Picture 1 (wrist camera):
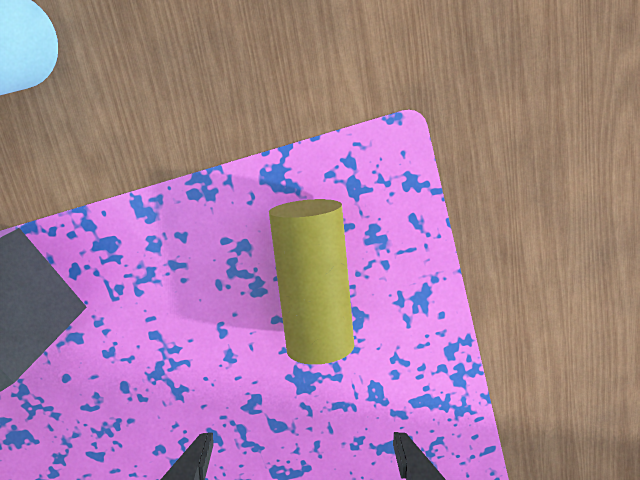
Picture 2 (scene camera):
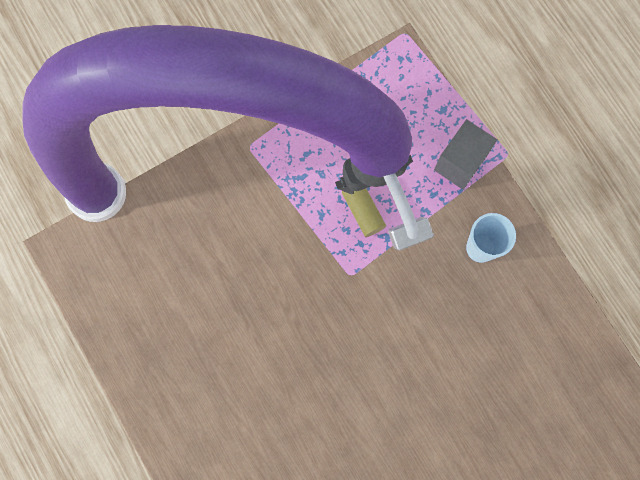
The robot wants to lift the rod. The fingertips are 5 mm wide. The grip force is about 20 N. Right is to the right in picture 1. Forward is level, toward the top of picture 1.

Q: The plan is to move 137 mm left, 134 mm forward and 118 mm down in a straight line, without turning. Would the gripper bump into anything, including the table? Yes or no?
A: Yes
